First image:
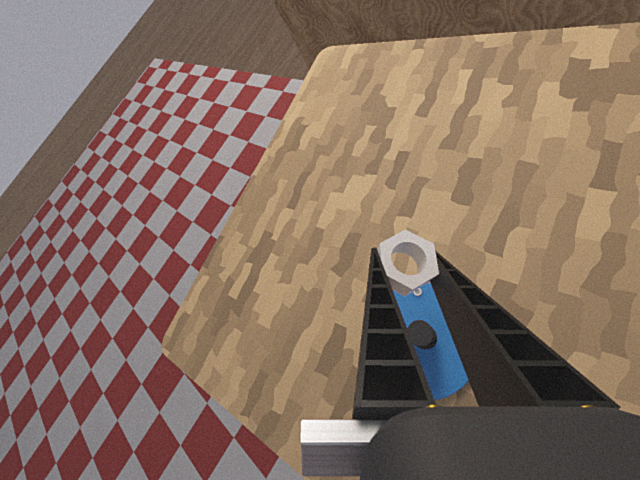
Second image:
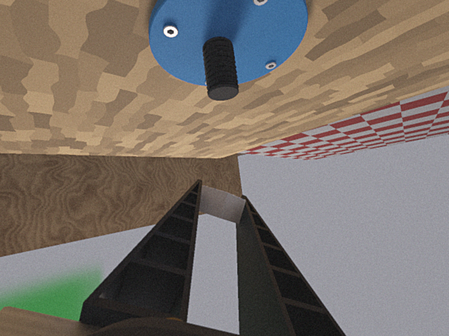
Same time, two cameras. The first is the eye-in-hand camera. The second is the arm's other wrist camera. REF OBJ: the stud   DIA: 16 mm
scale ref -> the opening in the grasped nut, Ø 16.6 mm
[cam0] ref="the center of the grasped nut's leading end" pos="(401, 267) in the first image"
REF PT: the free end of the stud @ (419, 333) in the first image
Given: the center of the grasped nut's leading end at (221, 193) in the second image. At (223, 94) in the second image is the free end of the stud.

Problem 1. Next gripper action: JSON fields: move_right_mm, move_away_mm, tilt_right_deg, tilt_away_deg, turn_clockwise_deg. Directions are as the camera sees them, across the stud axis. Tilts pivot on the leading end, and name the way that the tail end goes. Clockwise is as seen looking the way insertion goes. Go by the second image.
{"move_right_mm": 7.2, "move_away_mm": -25.4, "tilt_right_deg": 25, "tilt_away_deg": 6, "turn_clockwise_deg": 0}
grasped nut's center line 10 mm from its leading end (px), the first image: (406, 260)
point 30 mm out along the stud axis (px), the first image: (411, 326)
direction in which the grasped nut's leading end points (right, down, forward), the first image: [-0.02, 0.41, 0.91]
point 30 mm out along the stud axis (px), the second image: (231, 154)
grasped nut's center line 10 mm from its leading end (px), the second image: (216, 209)
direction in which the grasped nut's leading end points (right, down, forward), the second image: [0.31, -0.93, 0.20]
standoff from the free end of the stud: 47.5 mm
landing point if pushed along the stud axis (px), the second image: (212, 115)
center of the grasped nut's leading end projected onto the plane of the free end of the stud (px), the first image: (415, 289)
